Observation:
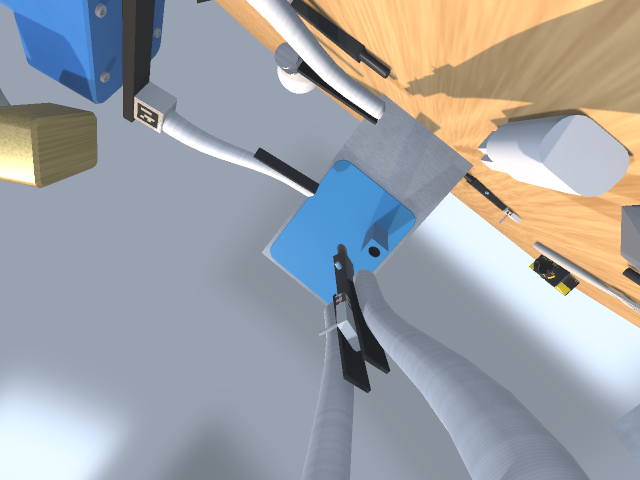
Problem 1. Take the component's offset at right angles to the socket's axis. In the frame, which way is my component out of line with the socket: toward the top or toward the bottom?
top

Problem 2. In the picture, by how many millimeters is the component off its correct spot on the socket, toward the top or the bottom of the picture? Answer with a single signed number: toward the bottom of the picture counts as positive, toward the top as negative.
-6.3 mm

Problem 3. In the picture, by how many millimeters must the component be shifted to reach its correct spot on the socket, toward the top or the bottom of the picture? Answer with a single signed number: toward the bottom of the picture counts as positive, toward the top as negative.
+6.3 mm

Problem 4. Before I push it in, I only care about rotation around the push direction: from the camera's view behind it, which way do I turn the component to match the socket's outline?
Counterclockwise

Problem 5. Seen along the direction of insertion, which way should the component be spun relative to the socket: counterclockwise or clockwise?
It should be spun counterclockwise.

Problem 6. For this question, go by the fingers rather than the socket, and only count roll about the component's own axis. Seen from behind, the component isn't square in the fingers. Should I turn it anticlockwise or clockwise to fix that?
anticlockwise

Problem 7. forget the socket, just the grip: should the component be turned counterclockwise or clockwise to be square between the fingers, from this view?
counterclockwise

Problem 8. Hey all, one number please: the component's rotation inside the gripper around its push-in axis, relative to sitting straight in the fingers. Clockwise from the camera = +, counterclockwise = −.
21°

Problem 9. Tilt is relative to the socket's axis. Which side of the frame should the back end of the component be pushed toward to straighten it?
Left

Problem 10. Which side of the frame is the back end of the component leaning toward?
Right

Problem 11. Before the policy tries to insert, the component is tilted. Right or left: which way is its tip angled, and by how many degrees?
Left, 9 degrees

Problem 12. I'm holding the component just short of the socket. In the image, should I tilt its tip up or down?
Down

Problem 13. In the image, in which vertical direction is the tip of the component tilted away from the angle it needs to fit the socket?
Up

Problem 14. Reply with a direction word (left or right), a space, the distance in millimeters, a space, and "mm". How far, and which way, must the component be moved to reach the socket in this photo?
right 13.9 mm

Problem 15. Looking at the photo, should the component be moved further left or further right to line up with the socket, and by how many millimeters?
Further right, 13.9 mm

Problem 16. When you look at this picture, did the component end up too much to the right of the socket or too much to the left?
left
